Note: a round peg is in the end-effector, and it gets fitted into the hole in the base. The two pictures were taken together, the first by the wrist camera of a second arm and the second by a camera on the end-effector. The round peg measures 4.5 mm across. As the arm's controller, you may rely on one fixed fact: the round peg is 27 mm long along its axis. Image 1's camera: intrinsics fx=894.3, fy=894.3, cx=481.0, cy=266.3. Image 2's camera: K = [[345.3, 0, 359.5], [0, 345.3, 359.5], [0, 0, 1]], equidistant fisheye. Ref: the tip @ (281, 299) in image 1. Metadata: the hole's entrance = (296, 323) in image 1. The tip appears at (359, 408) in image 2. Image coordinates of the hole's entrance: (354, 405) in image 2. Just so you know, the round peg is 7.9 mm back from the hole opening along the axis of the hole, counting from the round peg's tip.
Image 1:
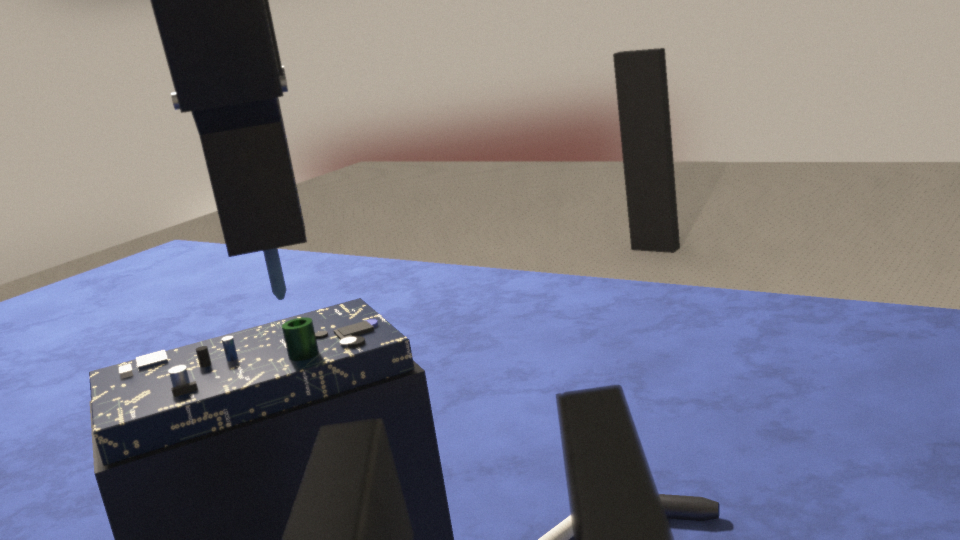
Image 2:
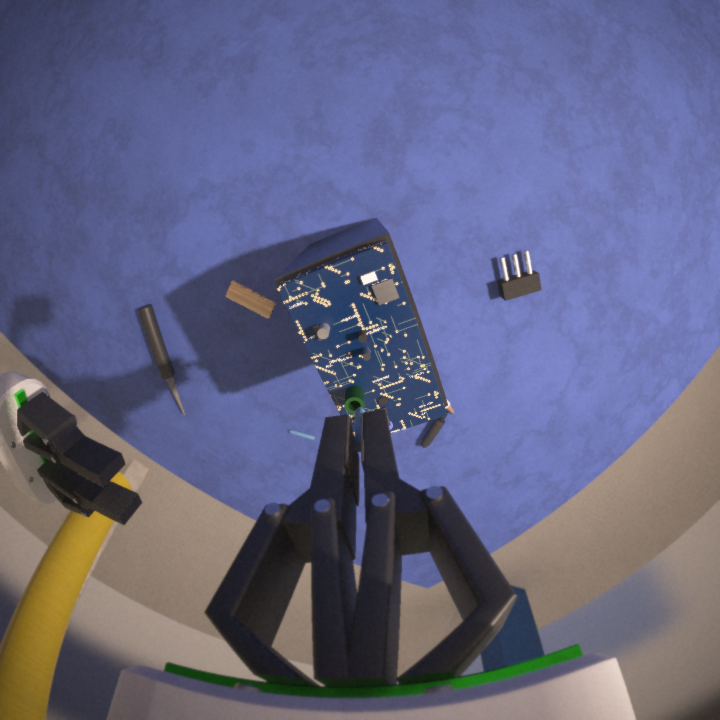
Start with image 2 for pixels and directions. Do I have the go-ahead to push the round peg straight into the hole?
Not yet. Shift the round peg 2.6 mm to the left and 3.9 mm further from the camera. Then push it straight in.
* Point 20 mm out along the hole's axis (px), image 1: (284, 263)
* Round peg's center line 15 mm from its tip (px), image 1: (271, 254)
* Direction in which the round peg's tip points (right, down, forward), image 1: [0.14, 0.94, 0.30]
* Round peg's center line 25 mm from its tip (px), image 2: (359, 444)
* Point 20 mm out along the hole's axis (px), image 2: (353, 431)
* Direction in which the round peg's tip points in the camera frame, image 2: [0.00, -0.45, 0.89]
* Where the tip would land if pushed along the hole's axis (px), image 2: (359, 399)
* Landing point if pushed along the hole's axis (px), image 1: (286, 322)
